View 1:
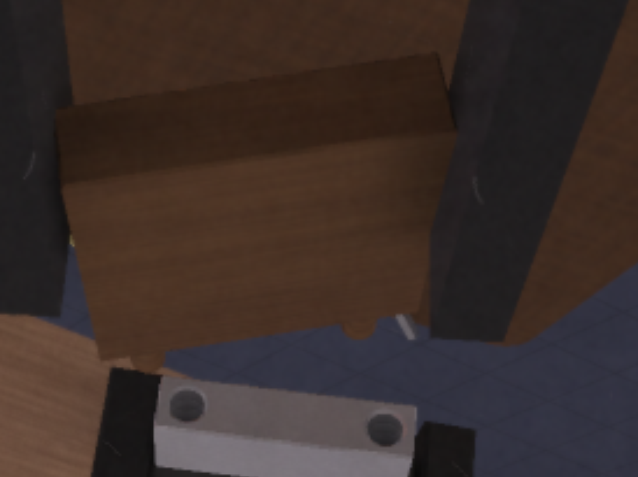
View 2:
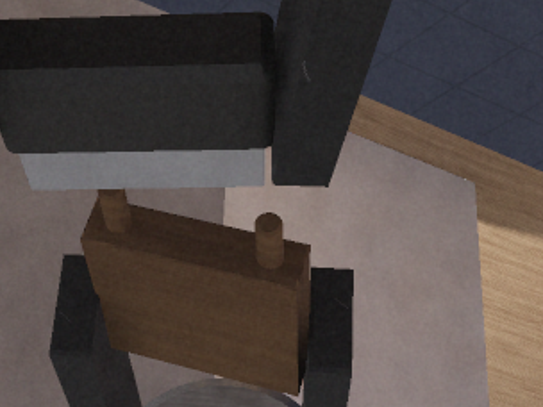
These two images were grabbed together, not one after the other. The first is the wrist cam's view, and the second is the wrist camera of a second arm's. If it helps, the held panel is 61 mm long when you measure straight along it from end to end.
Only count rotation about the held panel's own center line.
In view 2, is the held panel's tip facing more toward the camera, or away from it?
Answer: Toward
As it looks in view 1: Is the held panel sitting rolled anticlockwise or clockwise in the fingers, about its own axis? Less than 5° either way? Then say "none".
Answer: Anticlockwise
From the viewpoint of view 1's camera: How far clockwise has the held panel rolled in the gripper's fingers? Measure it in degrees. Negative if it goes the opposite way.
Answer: -12
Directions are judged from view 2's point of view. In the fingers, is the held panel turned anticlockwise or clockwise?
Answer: Clockwise
